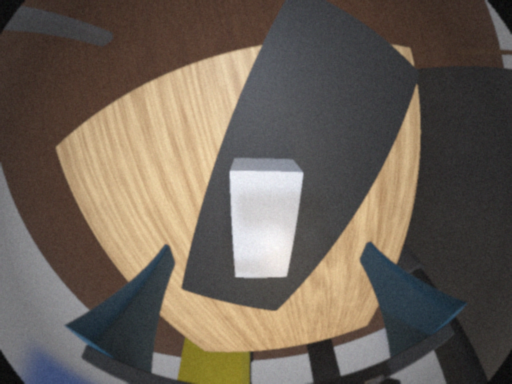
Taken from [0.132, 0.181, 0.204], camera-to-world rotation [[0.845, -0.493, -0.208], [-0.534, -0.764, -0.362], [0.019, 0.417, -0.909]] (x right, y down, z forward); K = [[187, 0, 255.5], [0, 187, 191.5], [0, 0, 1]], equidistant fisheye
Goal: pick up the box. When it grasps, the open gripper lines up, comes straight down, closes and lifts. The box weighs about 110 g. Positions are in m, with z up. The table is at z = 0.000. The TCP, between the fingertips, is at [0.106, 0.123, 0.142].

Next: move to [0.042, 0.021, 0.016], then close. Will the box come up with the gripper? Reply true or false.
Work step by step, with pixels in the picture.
Open fingertips: [225, 255] and [294, 254]
Their height above the table: 0.016 m
Way in: clear.
The fingers overlap it by 0.031 m from their tips.
Width at the pads: 0.065 m
Once gripped, the pads press on it head-on.
Weight: about 110 g
Center of mass: [262, 223], 0.061 m horizontally from the middle of where it's gripped
The pads can hold that.
Answer: true
